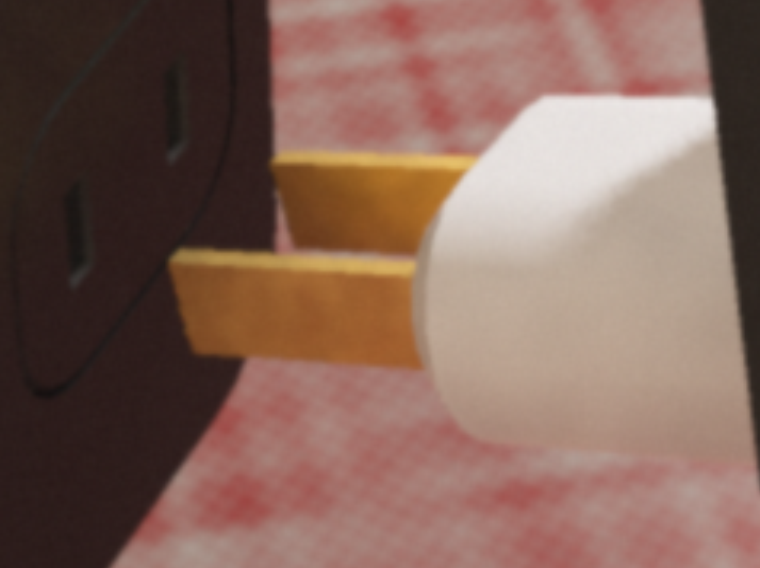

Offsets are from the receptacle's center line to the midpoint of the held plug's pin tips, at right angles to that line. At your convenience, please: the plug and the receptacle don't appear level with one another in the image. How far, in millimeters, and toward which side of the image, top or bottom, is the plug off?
Toward the bottom, 2.8 mm
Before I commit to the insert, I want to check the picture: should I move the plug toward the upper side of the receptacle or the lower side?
Move it toward the upper side in the picture.
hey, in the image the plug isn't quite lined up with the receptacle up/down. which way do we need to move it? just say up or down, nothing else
up
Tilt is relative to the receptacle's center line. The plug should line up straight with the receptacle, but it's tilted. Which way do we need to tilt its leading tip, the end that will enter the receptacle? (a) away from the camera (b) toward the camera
b
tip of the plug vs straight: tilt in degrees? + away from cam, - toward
+13°
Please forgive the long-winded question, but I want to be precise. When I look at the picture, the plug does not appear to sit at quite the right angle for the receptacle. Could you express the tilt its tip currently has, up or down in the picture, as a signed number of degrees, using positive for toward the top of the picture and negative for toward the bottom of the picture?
-13°
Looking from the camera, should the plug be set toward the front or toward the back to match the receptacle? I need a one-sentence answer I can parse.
It should be set toward the front.
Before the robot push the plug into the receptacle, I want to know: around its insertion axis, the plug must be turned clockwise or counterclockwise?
Counterclockwise
